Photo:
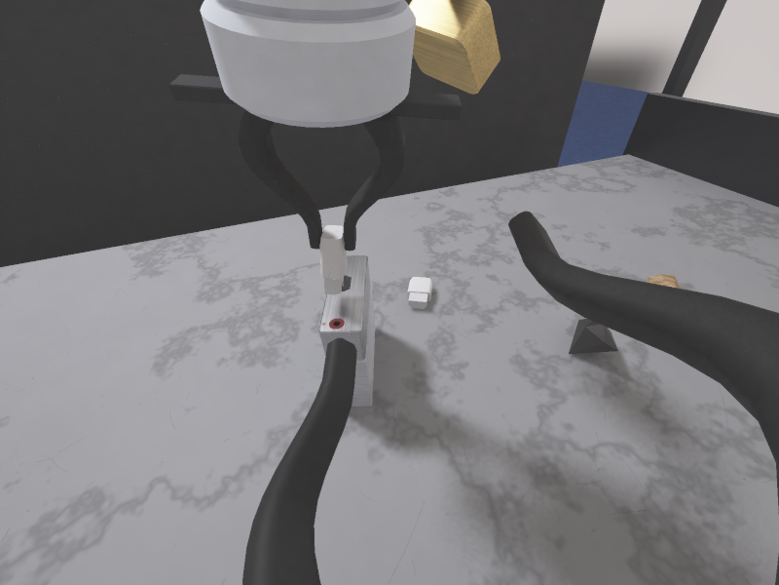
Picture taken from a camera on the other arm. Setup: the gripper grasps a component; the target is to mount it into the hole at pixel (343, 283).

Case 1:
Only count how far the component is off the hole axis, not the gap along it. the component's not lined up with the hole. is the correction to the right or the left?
to the right
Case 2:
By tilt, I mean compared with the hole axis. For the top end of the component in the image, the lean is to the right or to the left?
right
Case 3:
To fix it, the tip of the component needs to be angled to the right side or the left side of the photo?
It needs to be angled to the right side.
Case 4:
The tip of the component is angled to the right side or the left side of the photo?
It is angled to the left side.
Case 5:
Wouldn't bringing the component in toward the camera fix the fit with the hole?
No
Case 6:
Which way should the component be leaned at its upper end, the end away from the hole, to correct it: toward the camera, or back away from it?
Toward the camera
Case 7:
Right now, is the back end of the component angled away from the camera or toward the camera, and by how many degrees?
Away from the camera, 6 degrees
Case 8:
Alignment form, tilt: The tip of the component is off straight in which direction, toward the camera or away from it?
The tip is off straight by 6° toward the camera.
